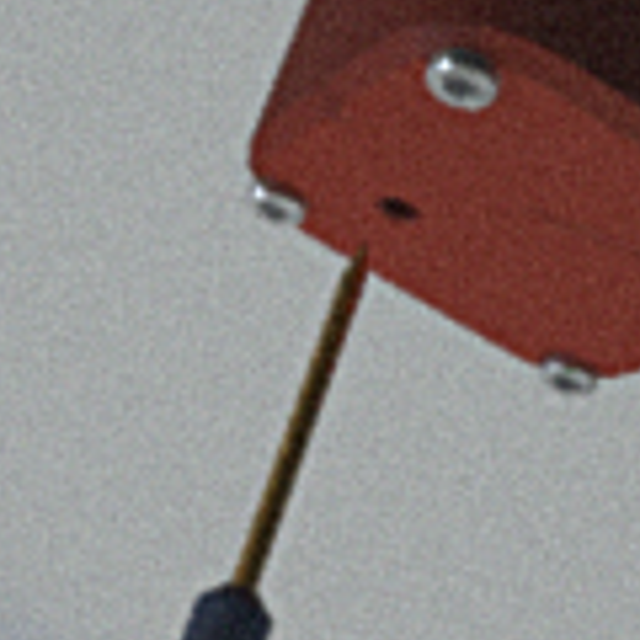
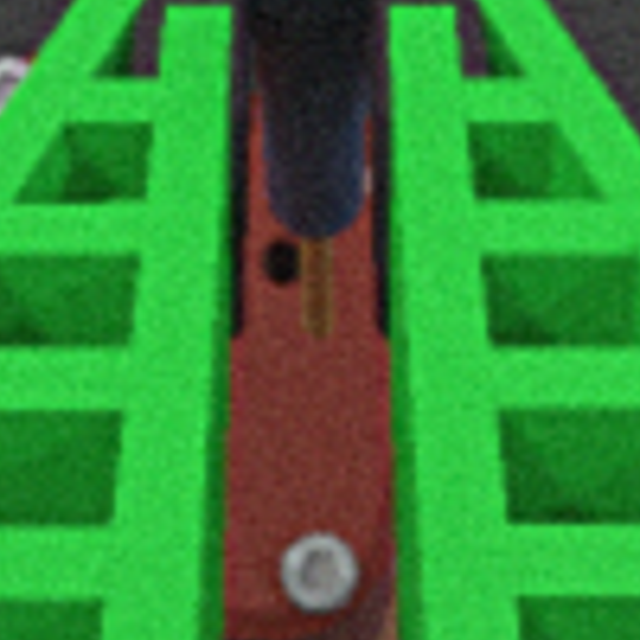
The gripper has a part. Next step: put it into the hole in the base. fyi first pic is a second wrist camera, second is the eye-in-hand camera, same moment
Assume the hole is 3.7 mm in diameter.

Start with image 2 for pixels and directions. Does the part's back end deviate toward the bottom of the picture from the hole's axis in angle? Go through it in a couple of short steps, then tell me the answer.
Leading end at (320, 336)
50 mm back along its center line: (312, 99)
If it were straight, that would be at (323, 120)
The difference has a component of 21.5 px toward the top of the picture
At about 16.28 px/mm, that's 21.5 / 16.28 = 1.3 mm
Its back end leans asin(1.3 / 50) = 1° that way, so its leading end points toward the bottom of the picture
Final answer: no
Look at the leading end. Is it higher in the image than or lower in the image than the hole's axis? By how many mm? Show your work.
Leading end at (320, 336), hole at (283, 260)
Gap along the axis ≈ 8.6 mm
Pushed straight in, it lands at (319, 364)
Its miss has a component of 103.8 px toward the bottom of the picture
Scale that way ≈ 12.57 px/mm
Offset = 103.8 / 12.57 = 8.3 mm
Final answer: lower, 8.3 mm
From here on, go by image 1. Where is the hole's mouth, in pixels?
(397, 211)
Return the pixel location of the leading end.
(366, 242)
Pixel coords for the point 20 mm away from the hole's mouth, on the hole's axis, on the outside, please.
(326, 407)
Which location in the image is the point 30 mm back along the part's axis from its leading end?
(248, 571)
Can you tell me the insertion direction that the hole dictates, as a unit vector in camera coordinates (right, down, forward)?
[0.33, -0.86, 0.38]
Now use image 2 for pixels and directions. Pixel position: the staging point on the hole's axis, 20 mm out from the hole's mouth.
(281, 184)
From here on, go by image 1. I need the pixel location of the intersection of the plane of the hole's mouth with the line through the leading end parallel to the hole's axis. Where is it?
(398, 157)
